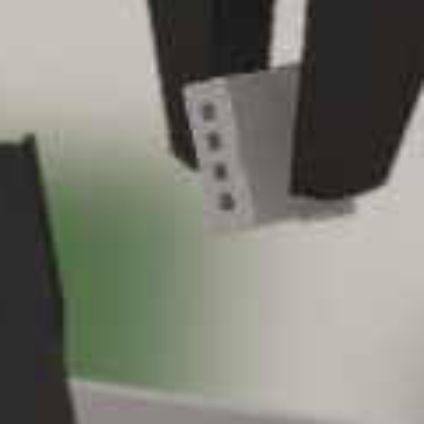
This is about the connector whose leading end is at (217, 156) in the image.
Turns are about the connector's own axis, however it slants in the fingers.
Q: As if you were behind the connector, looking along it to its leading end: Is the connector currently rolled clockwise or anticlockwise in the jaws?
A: clockwise
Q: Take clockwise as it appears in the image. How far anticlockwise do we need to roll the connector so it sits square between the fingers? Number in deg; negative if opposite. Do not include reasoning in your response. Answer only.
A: -20.3
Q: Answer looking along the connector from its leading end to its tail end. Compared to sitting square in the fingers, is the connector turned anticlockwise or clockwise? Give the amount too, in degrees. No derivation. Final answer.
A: anticlockwise, 20.3 deg
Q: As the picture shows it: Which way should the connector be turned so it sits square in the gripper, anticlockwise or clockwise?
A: clockwise
